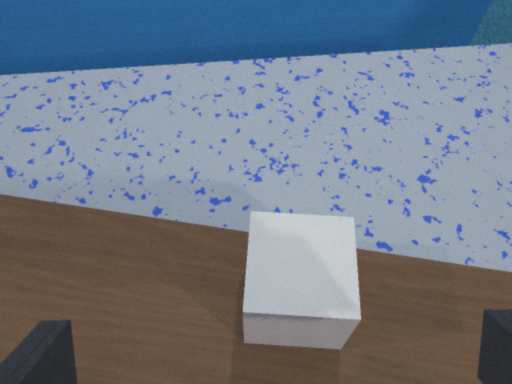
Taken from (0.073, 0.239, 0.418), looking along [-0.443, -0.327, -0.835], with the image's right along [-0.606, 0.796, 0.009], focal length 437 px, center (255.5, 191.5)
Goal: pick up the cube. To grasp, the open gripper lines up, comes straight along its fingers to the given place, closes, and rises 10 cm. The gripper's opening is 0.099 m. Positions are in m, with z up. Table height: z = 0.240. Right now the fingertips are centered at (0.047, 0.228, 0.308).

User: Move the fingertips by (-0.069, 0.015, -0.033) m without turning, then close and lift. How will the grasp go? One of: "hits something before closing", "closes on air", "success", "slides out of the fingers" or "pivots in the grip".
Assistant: hits something before closing

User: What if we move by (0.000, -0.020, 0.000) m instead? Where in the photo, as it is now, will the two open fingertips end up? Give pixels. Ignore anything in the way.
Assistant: (22, 303) and (404, 294)

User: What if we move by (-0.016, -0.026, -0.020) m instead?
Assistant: (81, 276) and (392, 269)
